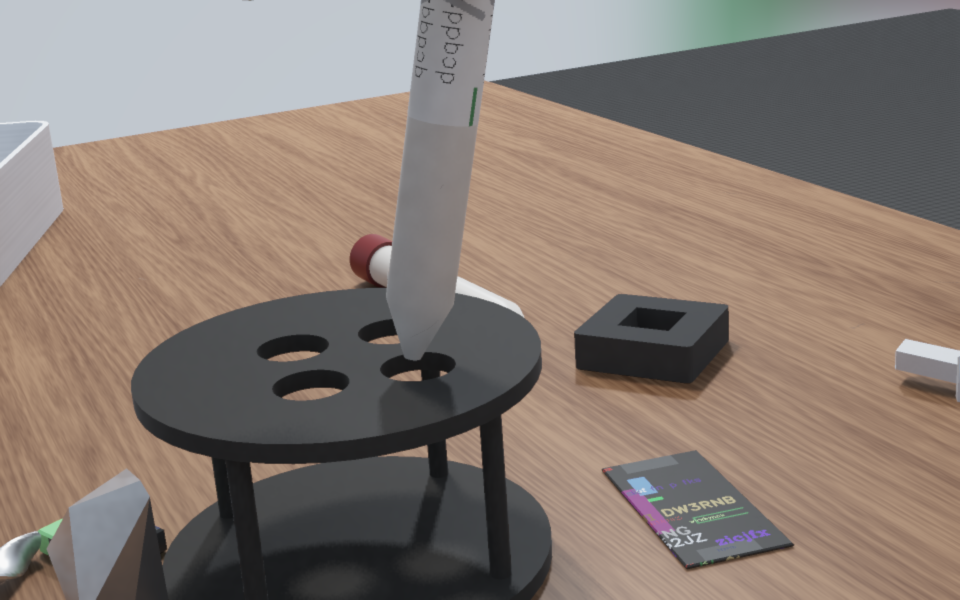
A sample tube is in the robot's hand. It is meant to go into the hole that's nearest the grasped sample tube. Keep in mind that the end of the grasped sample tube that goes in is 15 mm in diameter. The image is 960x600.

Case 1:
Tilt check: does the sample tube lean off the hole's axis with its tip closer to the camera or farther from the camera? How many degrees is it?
1 degree closer
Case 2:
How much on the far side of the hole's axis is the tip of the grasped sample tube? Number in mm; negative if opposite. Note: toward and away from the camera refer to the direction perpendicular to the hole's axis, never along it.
0.3
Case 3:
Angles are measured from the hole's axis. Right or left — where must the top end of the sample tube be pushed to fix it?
It must be pushed to the left.
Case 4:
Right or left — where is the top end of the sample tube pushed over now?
It is pushed over to the right.
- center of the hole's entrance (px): (417, 366)
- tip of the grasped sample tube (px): (412, 357)
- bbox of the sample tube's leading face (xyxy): [404, 354, 420, 360]
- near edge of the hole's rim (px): (419, 380)
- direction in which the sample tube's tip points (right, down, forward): [-0.13, 0.94, 0.30]
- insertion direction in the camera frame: [0.07, 0.94, 0.33]
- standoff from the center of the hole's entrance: 2.1 mm
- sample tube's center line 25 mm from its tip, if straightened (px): (403, 249)
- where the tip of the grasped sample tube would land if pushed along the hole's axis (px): (413, 366)
